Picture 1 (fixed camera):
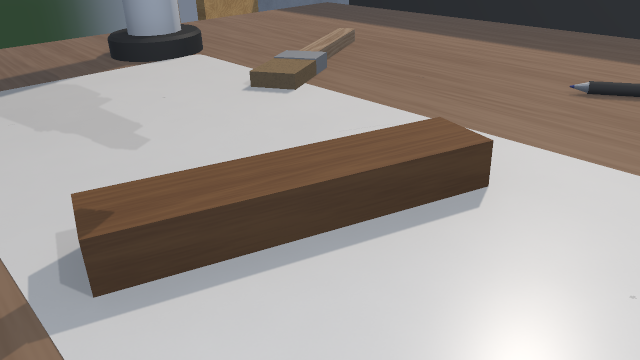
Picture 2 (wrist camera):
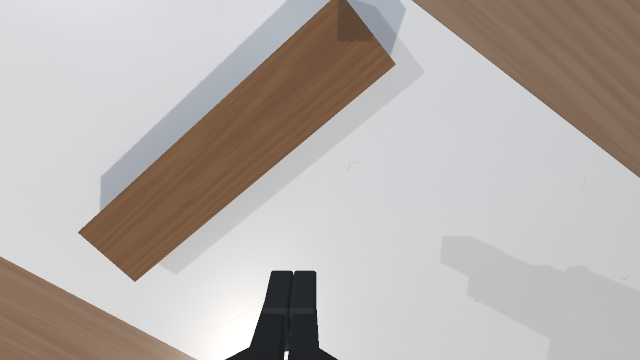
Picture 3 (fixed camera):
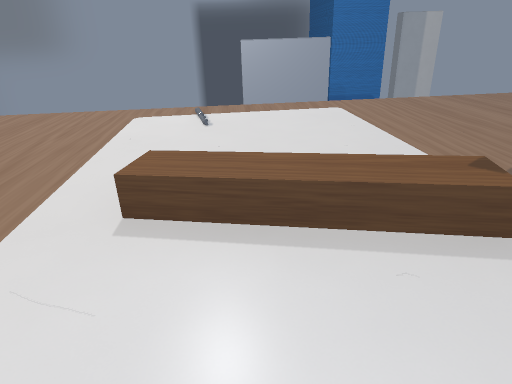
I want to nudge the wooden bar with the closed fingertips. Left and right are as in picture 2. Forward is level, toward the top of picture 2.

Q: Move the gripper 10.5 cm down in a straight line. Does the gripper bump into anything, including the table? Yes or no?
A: Yes
